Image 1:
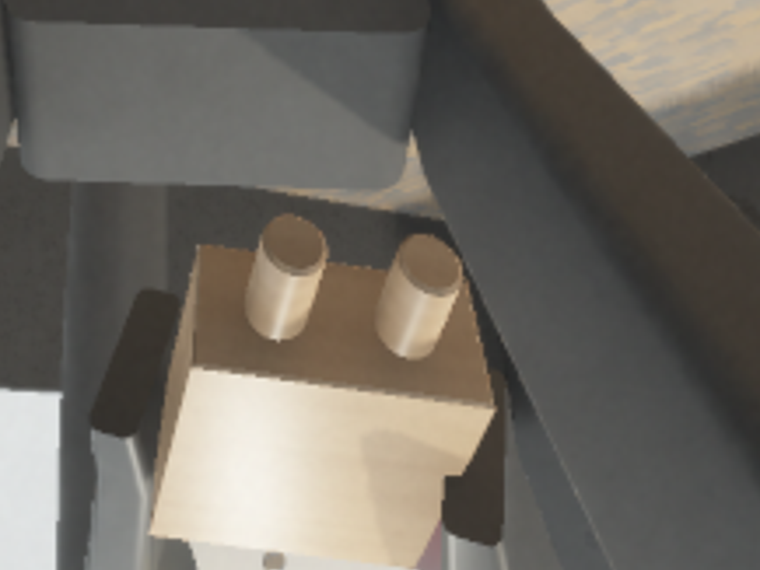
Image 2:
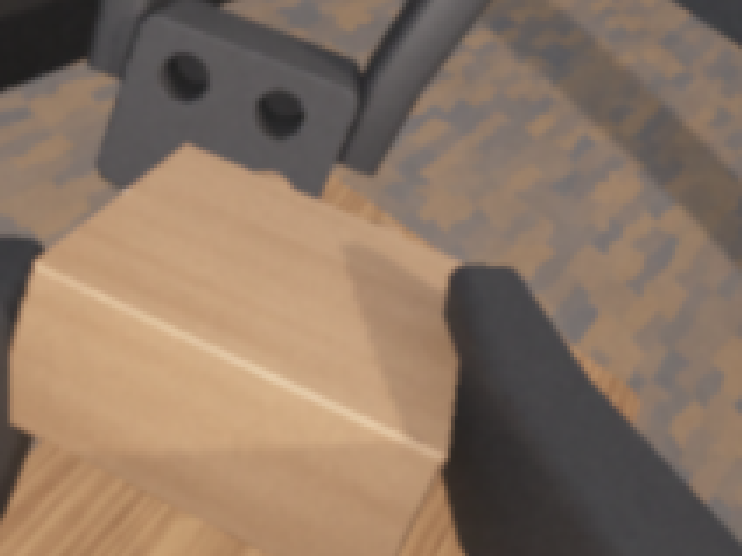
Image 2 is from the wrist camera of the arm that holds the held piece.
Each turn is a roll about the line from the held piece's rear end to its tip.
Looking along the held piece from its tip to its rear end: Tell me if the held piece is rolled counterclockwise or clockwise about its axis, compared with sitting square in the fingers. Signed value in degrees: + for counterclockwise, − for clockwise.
16
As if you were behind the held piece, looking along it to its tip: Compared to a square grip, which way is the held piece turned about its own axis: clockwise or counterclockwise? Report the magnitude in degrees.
16° clockwise
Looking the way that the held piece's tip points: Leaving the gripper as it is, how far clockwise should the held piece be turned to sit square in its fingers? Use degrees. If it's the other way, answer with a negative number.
-16
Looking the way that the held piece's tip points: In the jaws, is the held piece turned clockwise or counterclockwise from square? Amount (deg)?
16° clockwise
